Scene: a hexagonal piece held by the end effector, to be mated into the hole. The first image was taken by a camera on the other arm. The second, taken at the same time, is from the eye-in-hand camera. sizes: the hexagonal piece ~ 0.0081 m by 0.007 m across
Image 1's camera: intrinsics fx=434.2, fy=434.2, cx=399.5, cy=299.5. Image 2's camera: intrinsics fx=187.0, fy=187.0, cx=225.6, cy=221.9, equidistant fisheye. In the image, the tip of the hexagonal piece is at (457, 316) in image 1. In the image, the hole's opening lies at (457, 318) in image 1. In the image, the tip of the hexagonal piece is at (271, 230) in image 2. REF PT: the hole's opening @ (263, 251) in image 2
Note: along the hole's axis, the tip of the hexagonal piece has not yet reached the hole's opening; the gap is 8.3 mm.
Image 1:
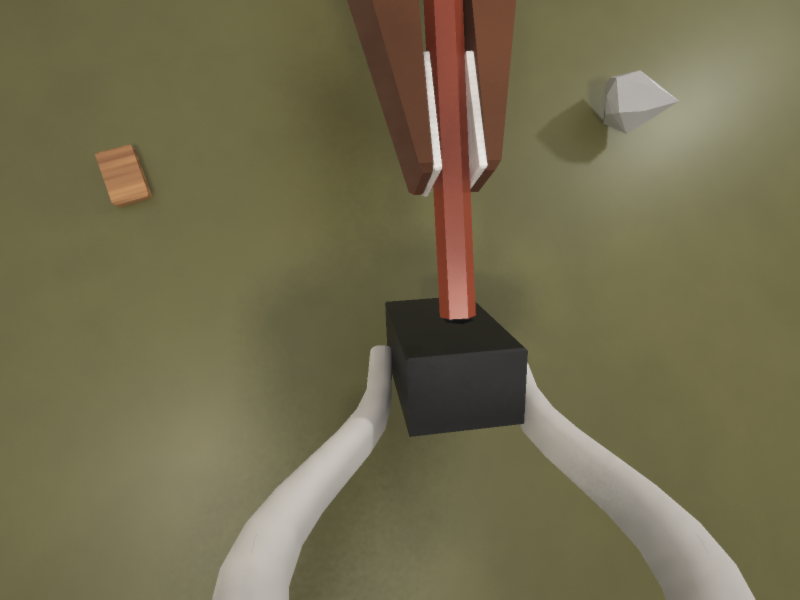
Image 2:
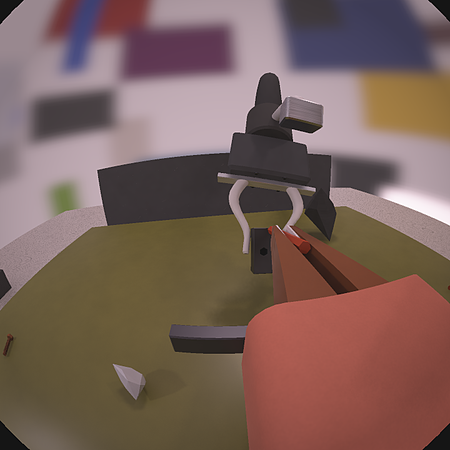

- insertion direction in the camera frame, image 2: [-0.02, 0.07, 1.00]
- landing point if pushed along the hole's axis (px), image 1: (457, 350)
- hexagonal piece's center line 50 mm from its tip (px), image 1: (446, 83)
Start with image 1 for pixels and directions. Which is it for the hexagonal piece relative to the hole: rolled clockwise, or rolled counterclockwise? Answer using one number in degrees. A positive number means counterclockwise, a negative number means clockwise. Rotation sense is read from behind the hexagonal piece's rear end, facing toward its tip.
+19.0
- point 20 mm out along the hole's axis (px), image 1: (457, 247)
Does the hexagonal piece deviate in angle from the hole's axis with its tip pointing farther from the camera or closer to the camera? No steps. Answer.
closer
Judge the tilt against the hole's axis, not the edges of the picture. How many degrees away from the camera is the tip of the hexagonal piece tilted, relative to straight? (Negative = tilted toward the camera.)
-9.1°
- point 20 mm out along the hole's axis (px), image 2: (268, 253)
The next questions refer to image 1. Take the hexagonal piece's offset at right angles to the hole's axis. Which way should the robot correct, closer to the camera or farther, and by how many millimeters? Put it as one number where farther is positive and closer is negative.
+22.1 mm
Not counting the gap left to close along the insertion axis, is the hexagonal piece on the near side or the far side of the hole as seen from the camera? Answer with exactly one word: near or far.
near
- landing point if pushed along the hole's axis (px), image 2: (269, 230)
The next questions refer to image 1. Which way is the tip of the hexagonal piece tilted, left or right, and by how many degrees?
Right, 2.7 degrees
